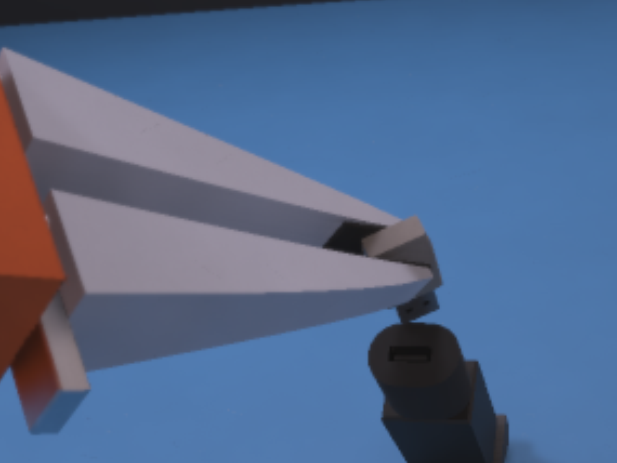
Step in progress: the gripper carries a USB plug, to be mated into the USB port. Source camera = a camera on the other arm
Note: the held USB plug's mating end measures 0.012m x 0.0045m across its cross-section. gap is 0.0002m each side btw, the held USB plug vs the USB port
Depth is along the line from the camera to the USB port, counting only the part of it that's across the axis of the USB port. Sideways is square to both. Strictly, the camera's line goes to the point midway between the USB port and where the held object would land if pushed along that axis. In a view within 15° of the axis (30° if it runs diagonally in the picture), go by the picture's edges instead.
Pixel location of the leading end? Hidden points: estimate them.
(418, 311)
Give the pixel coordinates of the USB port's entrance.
(410, 354)
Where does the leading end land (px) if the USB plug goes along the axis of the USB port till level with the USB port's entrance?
(418, 312)
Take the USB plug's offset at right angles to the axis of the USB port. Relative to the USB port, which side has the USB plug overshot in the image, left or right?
Right
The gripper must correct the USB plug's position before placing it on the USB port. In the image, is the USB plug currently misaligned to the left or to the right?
To the right
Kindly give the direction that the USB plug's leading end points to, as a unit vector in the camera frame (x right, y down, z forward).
[0.20, 0.45, 0.87]
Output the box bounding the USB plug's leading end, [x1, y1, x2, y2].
[396, 297, 440, 325]
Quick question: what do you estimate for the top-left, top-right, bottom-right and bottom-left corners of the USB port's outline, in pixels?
(390, 345), (432, 346), (430, 362), (387, 361)
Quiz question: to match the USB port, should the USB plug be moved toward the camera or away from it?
Toward it
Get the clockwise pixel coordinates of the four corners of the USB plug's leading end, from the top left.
(396, 314), (434, 297), (440, 309), (402, 325)
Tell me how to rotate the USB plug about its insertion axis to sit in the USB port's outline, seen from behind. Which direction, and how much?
Clockwise, 30 degrees
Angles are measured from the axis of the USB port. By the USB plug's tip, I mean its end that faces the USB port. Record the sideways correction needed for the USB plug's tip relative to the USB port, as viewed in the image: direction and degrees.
Right, 2°
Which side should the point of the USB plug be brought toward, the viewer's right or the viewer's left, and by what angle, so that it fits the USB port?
The viewer's right, 2°
